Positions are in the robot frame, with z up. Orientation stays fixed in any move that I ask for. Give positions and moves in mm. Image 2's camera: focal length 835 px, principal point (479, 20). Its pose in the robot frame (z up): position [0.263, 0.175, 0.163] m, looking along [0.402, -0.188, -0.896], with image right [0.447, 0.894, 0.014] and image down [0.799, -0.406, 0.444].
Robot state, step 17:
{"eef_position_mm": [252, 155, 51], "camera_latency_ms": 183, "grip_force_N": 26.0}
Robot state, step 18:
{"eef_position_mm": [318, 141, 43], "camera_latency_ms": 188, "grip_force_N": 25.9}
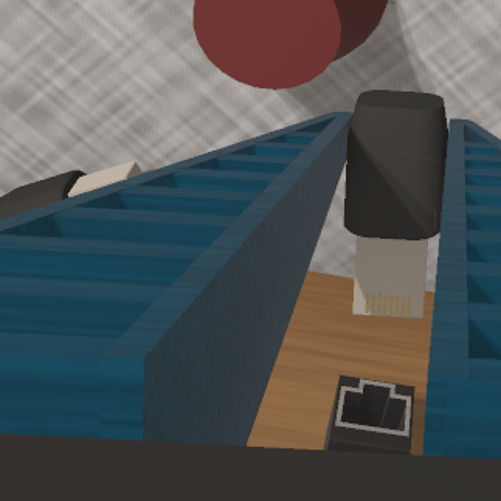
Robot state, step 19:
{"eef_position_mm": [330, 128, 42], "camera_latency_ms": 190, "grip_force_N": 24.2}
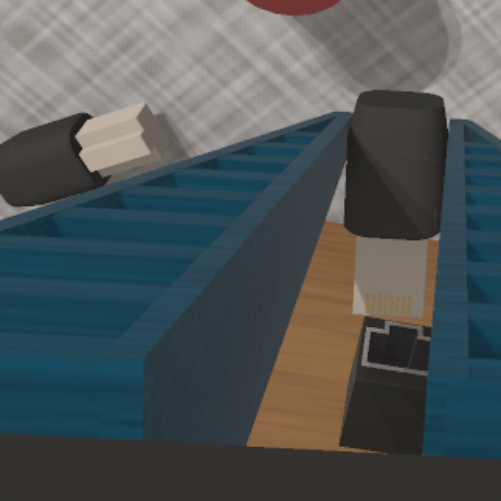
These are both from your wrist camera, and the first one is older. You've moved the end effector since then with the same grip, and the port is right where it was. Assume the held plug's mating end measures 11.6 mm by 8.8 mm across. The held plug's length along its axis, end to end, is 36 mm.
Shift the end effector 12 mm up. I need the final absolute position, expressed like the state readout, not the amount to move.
[330, 128, 54]
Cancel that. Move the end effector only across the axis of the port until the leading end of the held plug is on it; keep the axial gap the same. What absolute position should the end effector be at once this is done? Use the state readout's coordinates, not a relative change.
[333, 131, 42]
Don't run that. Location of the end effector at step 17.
[252, 155, 51]
